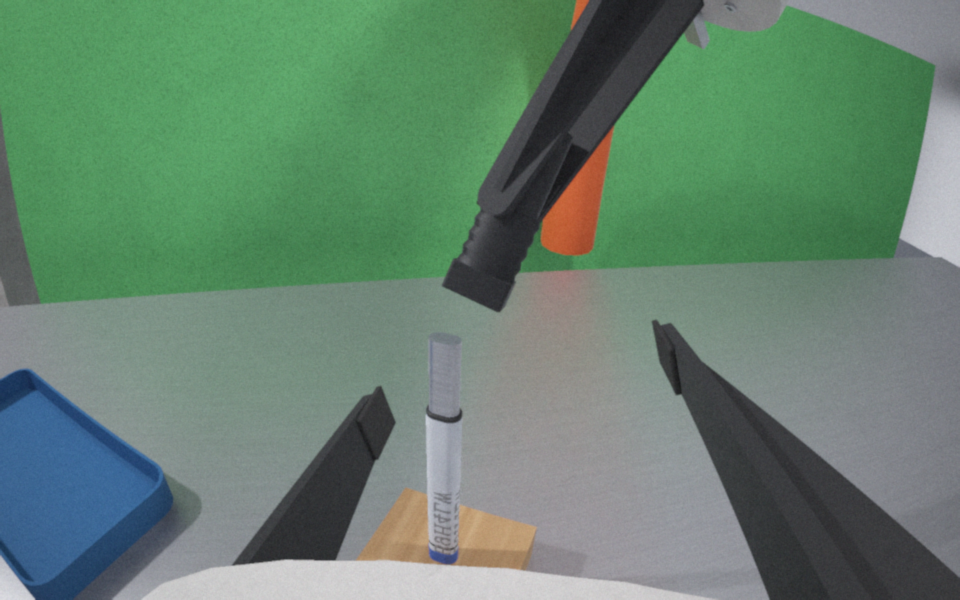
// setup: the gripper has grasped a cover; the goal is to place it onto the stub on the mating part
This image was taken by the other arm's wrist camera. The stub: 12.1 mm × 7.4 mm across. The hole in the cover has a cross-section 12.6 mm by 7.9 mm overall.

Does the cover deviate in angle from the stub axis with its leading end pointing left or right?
left
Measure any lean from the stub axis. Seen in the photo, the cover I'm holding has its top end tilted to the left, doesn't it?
No
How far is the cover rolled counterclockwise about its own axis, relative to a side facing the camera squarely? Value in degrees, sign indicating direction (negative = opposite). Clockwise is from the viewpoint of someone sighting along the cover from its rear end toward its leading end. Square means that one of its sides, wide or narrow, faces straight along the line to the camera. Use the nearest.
-7
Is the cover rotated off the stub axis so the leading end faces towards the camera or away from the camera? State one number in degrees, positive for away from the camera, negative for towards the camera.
-15
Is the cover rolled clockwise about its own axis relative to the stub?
no
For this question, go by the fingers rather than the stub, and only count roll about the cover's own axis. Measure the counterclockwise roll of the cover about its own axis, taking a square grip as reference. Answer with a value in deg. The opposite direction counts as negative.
+23
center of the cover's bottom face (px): [474, 296]
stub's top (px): [445, 338]
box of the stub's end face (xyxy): [428, 332, 461, 345]
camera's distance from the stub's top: 19.1 cm
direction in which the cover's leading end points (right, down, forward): [-0.40, 0.90, 0.18]
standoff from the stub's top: 17 mm
